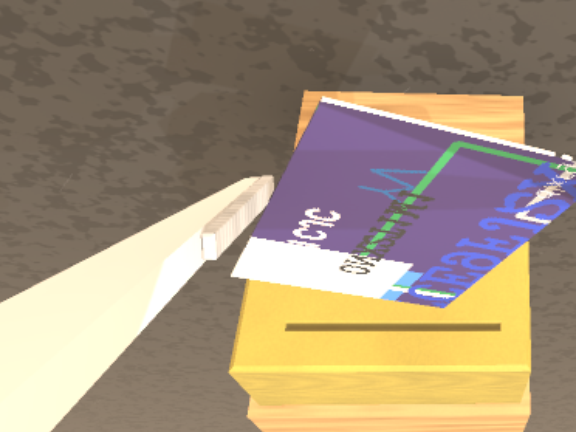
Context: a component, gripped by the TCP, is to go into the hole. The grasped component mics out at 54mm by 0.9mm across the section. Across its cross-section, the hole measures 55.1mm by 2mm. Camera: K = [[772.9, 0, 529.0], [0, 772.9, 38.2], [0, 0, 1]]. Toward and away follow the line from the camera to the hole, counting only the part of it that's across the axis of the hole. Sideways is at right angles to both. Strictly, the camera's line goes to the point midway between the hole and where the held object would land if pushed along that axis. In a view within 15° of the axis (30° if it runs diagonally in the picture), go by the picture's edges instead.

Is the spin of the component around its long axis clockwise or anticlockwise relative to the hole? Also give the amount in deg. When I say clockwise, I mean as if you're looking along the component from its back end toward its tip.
1° clockwise
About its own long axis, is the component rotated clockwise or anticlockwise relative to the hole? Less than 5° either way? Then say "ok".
ok
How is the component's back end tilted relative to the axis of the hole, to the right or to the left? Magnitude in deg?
20° right
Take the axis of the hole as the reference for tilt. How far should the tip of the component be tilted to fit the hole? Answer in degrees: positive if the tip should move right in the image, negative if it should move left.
+20°
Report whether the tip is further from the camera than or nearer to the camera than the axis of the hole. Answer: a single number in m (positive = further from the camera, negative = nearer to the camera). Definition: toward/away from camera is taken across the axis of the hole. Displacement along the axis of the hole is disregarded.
+0.009
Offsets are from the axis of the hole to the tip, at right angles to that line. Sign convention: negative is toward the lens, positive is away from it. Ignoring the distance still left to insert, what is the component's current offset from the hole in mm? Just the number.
9
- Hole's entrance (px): (394, 326)
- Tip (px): (342, 291)
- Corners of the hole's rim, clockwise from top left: (287, 322), (499, 322), (499, 330), (286, 330)
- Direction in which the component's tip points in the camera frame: [-0.44, 0.54, 0.71]
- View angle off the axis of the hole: 16°
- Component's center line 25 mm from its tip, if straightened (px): (330, 254)
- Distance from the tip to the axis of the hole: 0.014 m
